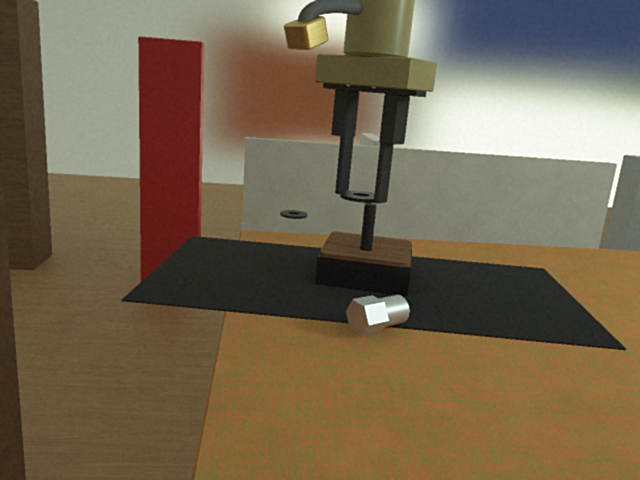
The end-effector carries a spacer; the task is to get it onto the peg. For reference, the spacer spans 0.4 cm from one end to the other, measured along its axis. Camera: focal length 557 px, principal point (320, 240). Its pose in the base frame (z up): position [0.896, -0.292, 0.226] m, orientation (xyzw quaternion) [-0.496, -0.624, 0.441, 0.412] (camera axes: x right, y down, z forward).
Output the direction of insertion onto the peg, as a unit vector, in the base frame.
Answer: [0.00, 0.00, -1.00]

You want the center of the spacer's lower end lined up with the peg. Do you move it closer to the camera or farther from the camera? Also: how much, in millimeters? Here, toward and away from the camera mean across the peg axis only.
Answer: Can't tell exactly from this view: probably between 1.0 mm closer and 23.0 mm farther. I'd look again from closer, or from another side.

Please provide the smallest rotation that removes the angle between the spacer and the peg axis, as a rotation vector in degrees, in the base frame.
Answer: [0, 0, 0]

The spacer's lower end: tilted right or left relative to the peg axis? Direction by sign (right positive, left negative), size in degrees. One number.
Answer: 0

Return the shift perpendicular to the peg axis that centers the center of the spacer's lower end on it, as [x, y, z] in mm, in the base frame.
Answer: [-14.6, 10.9, 0.0]

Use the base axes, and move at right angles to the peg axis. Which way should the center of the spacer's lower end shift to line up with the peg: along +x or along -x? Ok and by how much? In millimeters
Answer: Can't tell exactly from this view: somewhere between 26.0 mm -x and 3.0 mm -x. A closer look or another angle would help.
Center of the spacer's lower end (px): (360, 198)
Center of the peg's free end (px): (370, 204)
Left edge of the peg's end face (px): (364, 203)
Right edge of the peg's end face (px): (376, 205)
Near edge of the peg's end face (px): (370, 205)
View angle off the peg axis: 78°
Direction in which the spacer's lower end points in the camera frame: [-0.08, 0.96, 0.27]
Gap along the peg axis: 8.8 mm
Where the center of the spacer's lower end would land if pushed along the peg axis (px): (360, 205)
